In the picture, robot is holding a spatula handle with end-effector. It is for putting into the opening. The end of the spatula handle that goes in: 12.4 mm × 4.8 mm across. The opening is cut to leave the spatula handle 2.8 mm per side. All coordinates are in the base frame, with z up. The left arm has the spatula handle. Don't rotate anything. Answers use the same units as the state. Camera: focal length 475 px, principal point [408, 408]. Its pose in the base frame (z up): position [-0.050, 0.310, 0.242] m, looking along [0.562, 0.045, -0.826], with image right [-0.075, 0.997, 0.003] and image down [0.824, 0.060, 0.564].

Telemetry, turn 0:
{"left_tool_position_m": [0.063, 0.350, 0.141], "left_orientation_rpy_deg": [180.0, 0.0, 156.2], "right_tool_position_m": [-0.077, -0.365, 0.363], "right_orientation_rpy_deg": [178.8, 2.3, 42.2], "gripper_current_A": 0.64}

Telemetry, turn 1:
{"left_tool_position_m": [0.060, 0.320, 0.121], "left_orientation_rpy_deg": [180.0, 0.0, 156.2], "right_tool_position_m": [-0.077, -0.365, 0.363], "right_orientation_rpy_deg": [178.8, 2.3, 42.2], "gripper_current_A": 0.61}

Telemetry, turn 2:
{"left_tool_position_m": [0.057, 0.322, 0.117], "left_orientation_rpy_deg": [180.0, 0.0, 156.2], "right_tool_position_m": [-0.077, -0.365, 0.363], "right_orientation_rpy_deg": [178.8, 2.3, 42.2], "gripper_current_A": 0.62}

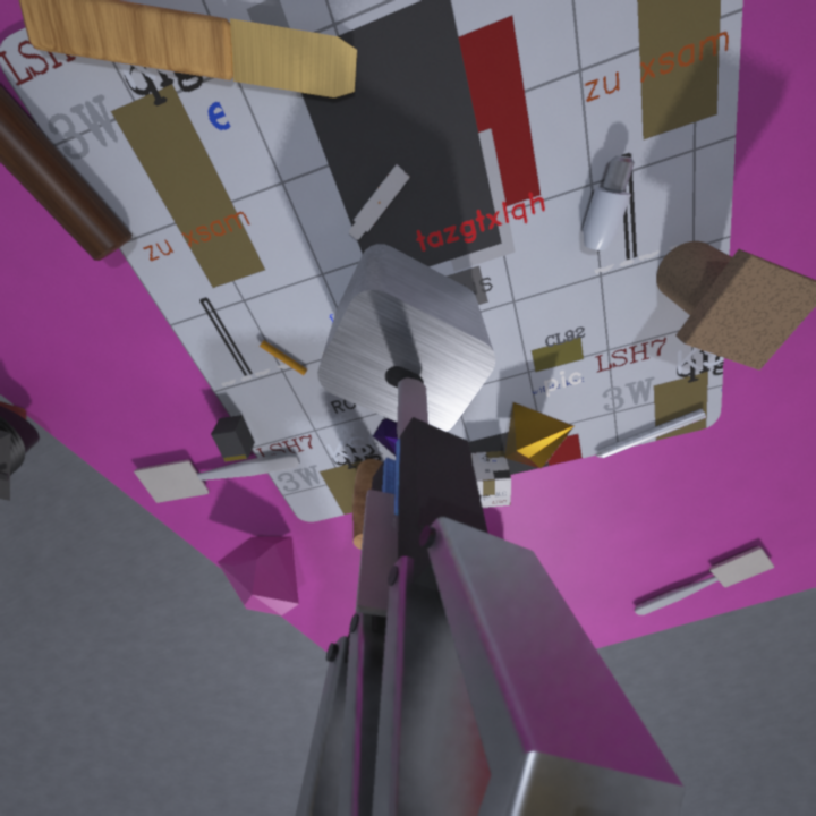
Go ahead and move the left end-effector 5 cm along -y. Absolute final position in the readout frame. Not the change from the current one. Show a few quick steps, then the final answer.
Now at [0.057, 0.322, 0.117]
Move by [0.000, -0.050, 0.000]
x: 0.057 + 0.000 = 0.057
y: 0.322 - 0.050 = 0.272
z: 0.117 + 0.000 = 0.117
Final answer: [0.057, 0.272, 0.117]

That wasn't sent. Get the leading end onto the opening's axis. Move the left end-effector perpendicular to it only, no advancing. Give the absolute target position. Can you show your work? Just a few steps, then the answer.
Now at [0.057, 0.322, 0.117]
Move by [0.000, -0.003, 0.000]
x: 0.057 + 0.000 = 0.057
y: 0.322 - 0.003 = 0.319
z: 0.117 + 0.000 = 0.117
Final answer: [0.057, 0.319, 0.117]
